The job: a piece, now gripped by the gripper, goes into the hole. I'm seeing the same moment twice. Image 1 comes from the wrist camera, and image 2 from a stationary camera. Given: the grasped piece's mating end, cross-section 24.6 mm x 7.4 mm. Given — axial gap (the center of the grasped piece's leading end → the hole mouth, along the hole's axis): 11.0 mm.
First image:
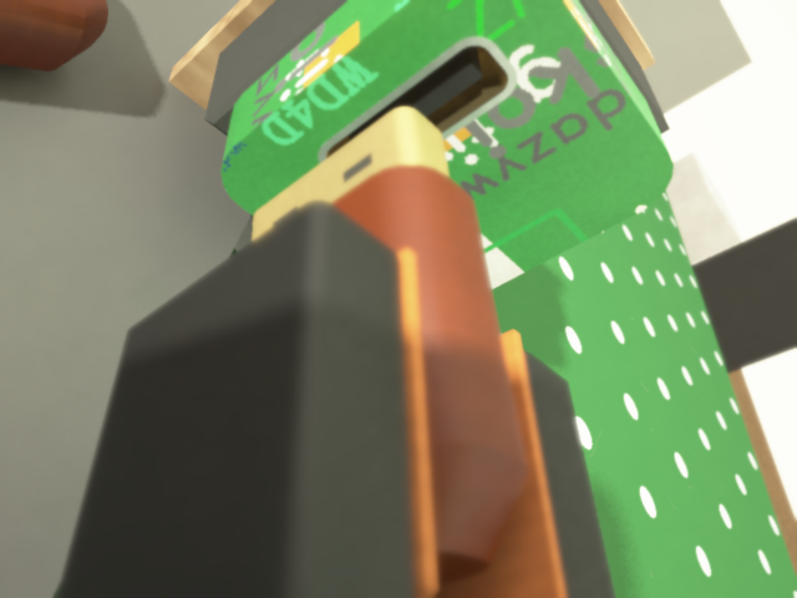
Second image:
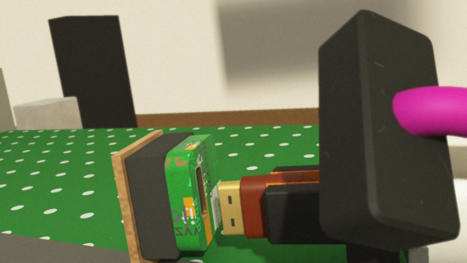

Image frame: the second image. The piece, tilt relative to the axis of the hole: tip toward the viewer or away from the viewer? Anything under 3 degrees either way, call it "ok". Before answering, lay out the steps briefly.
If it were straight, the piece would be seen about 74° from end-on
It's seen about 78° from end-on
Its back end leans 78 - 74 = 4° away from the viewer, so its tip points toward the viewer
So: Toward
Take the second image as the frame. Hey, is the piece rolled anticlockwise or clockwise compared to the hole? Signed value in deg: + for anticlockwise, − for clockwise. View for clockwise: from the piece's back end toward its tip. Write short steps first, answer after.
Across its tip, its midline runs from (219, 183) to (225, 233)
Matched to the hole, that would run from (219, 183) to (225, 233)
So it's rolled about 0°
So: 0
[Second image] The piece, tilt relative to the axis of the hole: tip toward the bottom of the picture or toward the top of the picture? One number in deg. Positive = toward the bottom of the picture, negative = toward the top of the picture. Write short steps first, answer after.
Tip at (222, 208)
10 mm back along its center line: (243, 207)
If it were straight, that would be at (243, 207)
The difference has a component of 0.5 px toward the top of the picture
At about 2.24 px/mm, that's 0.5 / 2.24 = 0.2 mm
Its back end leans asin(0.2 / 10) = 1° that way, so its tip points toward the bottom of the picture
So: +1
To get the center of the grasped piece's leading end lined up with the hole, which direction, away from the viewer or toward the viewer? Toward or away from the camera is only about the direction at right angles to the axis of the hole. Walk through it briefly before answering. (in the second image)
The second image: tip at (222, 208), hole at (201, 192)
The first image: tip at (343, 180), hole at (412, 121)
Let g be the gap along the axis, d the offset away from the second image's camera, and s the offset downward in the second image
s ≈ 7.8 mm
In the second image it looks 9.4 mm out along the axis: 0.95 g + 0.31 d - 0.01 s = 9.4
In the first image it looks 5.7 mm out along the axis: 0.6 g + 0.77 d + 0.19 s = 5.7
Solving: g = 11.0 mm, d = -3.1 mm
So: Away
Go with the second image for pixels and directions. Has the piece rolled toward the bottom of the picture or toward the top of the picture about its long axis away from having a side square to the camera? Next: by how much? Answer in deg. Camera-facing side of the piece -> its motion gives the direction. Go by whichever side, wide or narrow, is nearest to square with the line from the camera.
23 degrees down
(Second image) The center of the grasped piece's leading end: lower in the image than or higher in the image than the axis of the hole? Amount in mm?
7.8 mm lower
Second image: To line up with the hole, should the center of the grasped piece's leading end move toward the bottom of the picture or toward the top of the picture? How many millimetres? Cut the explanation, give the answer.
7.8 mm up
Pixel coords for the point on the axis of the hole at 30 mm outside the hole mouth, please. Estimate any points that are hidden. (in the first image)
(429, 315)
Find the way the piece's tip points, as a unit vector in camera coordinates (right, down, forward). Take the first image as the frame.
[-0.08, -0.80, 0.59]
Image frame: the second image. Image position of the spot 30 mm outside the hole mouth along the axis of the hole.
(263, 189)
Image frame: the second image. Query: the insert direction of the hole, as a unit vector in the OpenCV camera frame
[-0.97, 0.07, 0.24]
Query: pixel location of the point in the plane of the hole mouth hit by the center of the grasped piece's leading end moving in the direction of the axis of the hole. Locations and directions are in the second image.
(199, 209)
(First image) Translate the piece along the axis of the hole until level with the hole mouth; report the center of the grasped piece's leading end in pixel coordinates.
(344, 119)
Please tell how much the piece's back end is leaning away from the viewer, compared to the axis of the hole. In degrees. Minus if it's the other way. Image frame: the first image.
+3
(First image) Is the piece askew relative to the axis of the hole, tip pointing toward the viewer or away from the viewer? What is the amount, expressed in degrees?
3 degrees toward
